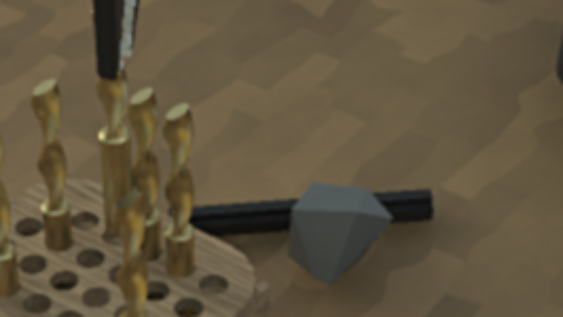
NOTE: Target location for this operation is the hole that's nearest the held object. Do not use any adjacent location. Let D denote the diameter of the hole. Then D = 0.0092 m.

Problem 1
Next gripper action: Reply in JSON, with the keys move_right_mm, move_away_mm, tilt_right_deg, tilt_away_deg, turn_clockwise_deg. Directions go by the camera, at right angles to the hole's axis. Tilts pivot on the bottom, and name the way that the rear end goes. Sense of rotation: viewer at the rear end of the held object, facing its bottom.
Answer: {"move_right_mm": -0.1, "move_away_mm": 0.1, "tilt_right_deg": 0, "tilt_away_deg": 0, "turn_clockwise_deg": 0}

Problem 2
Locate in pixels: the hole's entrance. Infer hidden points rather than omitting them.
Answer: (122, 274)

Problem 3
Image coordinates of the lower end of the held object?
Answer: (120, 227)

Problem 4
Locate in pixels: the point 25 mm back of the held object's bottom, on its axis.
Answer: (116, 160)

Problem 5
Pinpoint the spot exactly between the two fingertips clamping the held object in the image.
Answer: (114, 63)

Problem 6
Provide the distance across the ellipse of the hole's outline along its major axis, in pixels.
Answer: 30 px

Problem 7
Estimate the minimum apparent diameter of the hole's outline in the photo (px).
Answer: 20 px

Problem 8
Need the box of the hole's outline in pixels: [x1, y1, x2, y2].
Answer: [107, 264, 137, 284]

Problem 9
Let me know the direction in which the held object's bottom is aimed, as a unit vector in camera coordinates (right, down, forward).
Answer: [0.05, 0.67, 0.74]

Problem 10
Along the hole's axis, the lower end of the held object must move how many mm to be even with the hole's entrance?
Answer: 19.0 mm

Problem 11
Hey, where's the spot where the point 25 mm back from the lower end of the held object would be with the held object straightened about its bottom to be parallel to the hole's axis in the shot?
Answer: (116, 160)

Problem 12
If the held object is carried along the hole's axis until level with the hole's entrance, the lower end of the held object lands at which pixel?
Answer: (122, 274)
